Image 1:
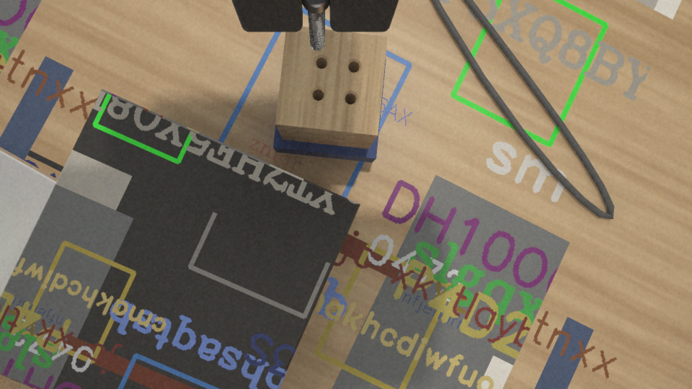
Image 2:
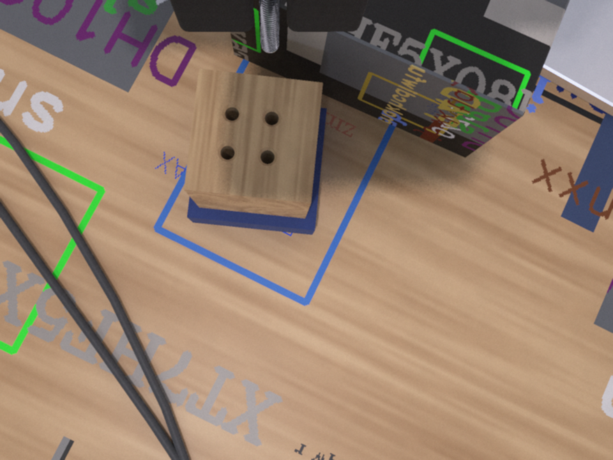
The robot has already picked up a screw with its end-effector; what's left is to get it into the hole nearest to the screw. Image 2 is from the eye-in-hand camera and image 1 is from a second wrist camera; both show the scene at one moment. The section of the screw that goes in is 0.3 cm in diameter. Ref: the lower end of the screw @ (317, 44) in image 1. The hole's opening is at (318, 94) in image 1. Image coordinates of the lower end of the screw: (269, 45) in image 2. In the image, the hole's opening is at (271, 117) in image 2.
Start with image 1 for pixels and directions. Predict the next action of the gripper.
It's lined up and straight, so push it straight in.
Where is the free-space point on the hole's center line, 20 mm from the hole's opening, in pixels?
(317, 73)
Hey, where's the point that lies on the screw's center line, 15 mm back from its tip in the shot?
(316, 12)
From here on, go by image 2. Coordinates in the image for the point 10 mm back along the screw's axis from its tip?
(269, 16)
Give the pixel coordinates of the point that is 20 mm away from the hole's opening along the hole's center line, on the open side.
(271, 87)
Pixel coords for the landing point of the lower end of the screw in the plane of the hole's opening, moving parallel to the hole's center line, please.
(271, 117)
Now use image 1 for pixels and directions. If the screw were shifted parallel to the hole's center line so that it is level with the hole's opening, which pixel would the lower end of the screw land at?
(318, 94)
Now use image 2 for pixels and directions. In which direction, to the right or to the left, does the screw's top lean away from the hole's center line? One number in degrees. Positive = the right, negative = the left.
0
